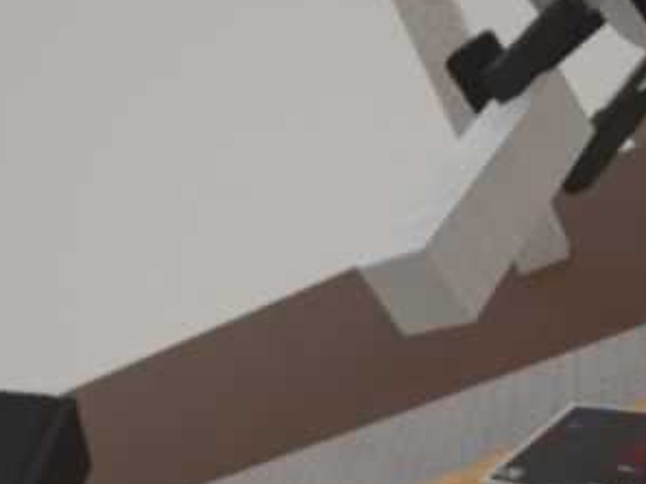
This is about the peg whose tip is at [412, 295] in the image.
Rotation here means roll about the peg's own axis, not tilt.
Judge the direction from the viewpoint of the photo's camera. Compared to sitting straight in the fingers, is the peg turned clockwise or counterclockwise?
clockwise

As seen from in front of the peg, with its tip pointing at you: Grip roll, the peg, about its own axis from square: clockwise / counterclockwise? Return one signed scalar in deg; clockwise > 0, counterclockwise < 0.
8

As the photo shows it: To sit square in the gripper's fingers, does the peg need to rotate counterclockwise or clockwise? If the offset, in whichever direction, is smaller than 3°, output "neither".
counterclockwise

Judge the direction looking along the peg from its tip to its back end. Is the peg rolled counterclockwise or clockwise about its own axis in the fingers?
clockwise
